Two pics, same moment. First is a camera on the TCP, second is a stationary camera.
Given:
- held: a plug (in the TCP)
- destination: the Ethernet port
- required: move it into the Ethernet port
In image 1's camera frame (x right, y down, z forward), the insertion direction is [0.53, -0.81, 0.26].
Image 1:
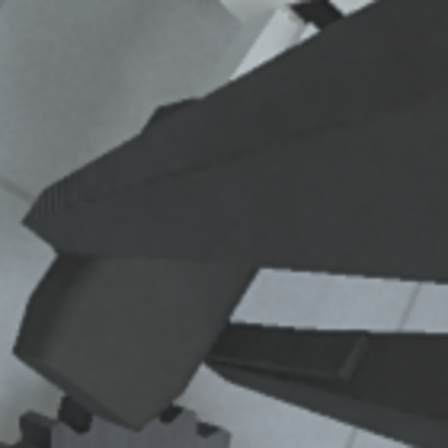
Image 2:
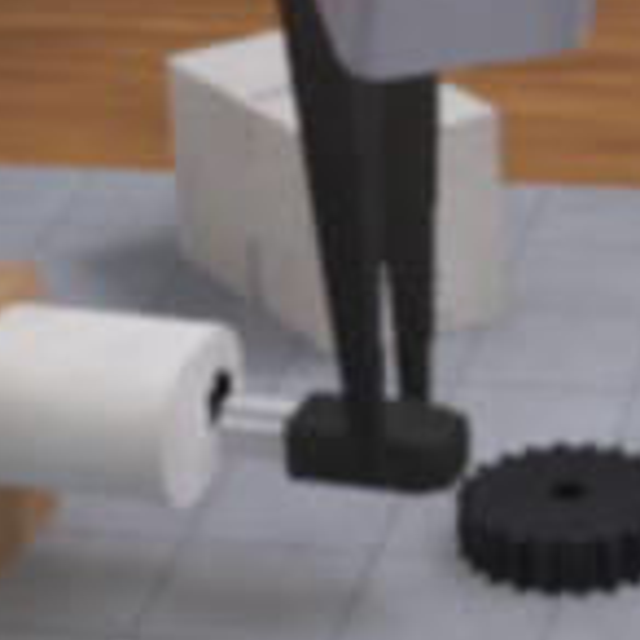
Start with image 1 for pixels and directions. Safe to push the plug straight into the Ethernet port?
No. Move the plug 0.0037 m right and 0.0036 m closer to the camera. Then slide it straight in.
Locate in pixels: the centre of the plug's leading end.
(299, 44)
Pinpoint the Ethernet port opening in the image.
(343, 36)
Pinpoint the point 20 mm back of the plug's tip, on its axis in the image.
(210, 182)
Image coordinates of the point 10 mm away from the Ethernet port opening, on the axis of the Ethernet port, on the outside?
(300, 104)
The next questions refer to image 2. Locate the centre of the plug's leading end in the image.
(227, 425)
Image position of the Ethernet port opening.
(219, 397)
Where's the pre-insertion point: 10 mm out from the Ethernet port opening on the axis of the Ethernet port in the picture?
(268, 403)
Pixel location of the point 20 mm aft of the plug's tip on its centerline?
(323, 437)
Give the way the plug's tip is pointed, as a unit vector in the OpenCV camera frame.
[-0.93, -0.06, 0.35]
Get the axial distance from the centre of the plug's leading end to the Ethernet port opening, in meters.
0.0020
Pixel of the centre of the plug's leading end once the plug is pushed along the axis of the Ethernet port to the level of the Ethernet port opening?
(217, 424)
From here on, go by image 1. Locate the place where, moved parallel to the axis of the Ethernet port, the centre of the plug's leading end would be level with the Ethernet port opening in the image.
(308, 31)
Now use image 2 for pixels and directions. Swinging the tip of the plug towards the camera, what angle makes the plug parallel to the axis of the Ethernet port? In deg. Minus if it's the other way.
0.0
